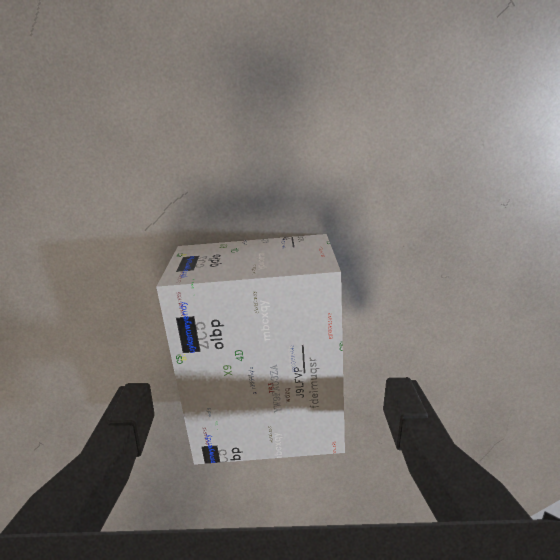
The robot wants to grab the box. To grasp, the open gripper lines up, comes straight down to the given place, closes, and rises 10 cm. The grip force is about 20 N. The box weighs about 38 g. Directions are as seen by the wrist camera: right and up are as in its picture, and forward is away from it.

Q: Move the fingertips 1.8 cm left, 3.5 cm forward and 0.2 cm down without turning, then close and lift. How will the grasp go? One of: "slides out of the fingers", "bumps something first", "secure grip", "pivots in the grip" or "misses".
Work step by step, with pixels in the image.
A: Open fingertips: (132, 383) and (321, 379)
Their height above the table: 0.6 cm
Way in: a finger hits the box at (334, 415).
Answer: bumps something first

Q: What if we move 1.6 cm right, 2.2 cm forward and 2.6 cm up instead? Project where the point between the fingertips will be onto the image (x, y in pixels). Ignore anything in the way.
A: (311, 315)

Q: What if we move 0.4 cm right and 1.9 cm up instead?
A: (281, 340)

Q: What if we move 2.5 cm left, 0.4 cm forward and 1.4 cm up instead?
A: (199, 353)

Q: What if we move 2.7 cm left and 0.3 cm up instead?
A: (192, 388)
